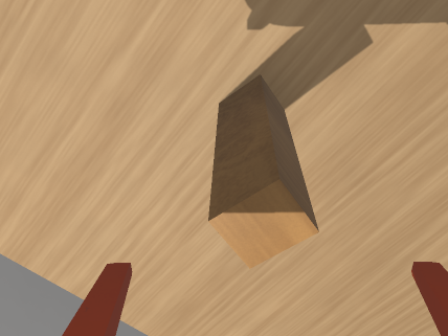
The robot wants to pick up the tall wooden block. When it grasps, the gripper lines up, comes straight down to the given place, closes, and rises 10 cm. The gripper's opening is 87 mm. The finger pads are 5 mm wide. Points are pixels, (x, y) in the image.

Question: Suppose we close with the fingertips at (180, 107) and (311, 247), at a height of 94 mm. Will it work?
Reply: Yes
